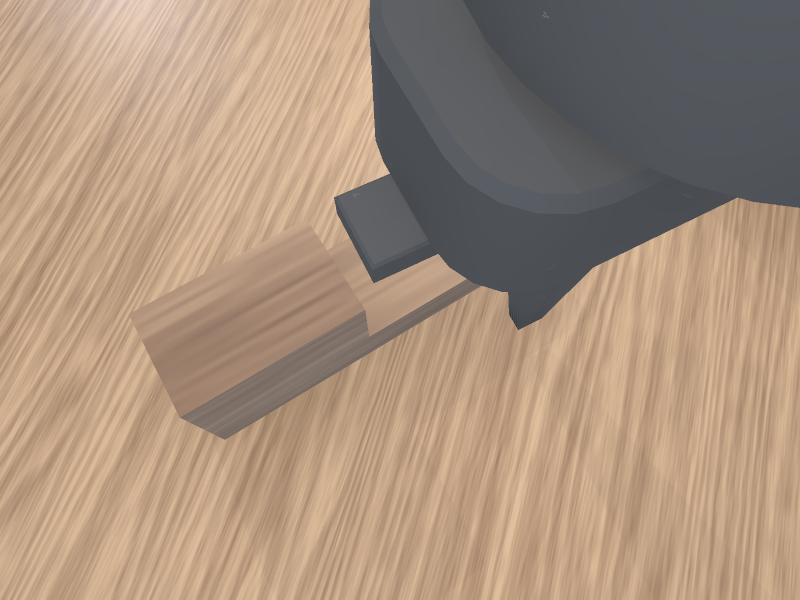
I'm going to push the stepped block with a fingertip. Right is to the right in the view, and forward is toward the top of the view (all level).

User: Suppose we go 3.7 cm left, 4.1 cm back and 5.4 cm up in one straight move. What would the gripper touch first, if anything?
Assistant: Nothing
